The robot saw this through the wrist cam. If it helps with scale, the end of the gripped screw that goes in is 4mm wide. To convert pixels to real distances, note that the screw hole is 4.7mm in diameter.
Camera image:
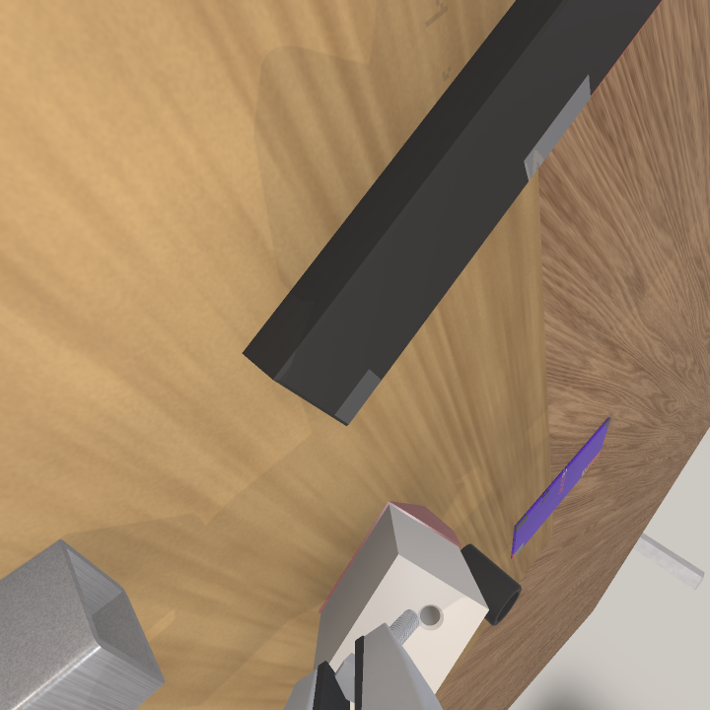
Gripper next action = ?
Tilt the gripped screw's tail end 29.5 degrees right and 11.9 degrees away from the camera, pivoting on its tip. Move the gripped screw 4.1 mm right and 5.6 mm away from the camera. Then slide it straight in.
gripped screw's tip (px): [411, 618]
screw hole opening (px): [430, 617]
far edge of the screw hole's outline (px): [432, 627]
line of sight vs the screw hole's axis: 32.5 degrees
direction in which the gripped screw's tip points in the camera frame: [0.51, 0.04, 0.86]
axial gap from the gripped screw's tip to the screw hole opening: 7.8 mm
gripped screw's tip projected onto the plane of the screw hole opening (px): [407, 598]
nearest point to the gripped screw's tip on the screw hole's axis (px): [436, 639]
